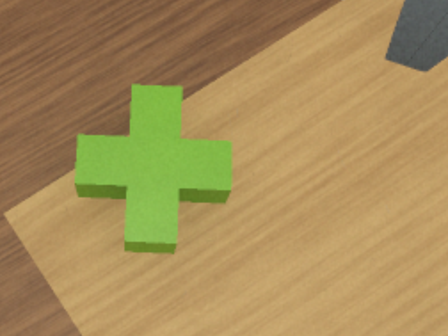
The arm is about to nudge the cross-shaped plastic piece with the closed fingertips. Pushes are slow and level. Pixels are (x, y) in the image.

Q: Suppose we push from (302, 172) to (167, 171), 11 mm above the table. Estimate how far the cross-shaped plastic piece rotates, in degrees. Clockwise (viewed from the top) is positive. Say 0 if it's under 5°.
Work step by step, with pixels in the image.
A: In the image, it goes mostly left.
The center of mass is at (153, 169).
The push's line passes through the center of mass.
Pushing left, through the center of mass, slides it with almost no turn.
Answer: 0
